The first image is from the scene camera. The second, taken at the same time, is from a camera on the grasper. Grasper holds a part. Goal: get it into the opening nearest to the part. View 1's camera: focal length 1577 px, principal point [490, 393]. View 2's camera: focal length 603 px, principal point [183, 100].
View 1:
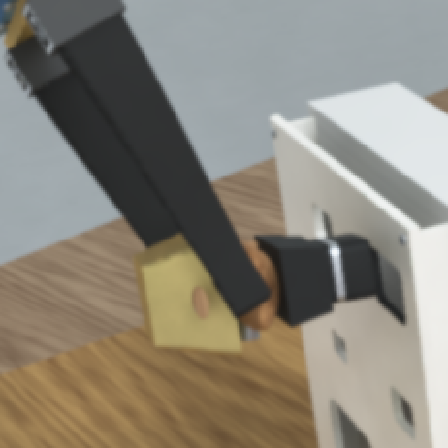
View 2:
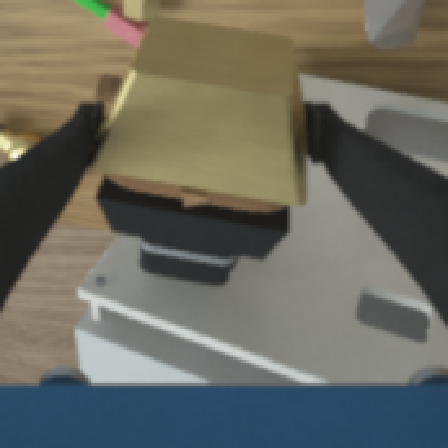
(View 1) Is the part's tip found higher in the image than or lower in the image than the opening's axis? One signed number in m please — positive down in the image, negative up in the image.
-0.0097

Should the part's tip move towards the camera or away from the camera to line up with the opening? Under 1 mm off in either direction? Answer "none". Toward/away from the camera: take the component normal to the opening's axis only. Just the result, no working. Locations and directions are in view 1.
Away

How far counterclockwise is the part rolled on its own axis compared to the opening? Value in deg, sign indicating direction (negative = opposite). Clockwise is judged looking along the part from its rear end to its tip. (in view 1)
15

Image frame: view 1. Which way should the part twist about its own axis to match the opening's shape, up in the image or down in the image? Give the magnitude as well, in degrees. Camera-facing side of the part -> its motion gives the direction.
15° down

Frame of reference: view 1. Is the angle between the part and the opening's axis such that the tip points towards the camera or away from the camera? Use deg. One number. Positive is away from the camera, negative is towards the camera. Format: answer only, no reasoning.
-6

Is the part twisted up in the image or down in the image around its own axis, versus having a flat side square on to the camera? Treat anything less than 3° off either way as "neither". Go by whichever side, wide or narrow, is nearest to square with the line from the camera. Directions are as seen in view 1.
Down

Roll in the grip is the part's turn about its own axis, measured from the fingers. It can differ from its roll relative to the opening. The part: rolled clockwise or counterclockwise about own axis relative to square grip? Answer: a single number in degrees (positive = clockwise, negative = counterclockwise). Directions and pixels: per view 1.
9

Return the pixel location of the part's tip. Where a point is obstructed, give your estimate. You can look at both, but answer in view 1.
[365, 264]

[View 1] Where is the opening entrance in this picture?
[387, 285]

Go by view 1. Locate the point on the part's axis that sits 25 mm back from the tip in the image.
[298, 275]

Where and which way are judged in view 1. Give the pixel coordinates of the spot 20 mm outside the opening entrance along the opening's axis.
[337, 299]

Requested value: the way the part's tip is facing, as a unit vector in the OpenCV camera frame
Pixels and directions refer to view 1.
[0.95, -0.18, 0.27]

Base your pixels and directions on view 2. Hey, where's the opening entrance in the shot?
[195, 249]

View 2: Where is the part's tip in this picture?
[186, 255]

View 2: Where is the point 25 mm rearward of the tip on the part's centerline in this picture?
[194, 203]

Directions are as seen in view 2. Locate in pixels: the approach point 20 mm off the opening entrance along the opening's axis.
[195, 206]

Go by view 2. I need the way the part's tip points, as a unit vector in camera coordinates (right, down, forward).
[-0.09, 0.79, 0.60]

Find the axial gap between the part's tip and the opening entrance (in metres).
0.0072

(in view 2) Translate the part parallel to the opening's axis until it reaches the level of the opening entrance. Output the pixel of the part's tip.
[187, 270]

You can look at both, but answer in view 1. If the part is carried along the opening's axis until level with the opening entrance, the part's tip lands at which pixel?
[383, 259]

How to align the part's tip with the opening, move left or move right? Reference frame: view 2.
Right

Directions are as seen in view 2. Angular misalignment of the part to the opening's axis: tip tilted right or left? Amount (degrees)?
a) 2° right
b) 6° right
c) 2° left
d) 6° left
d
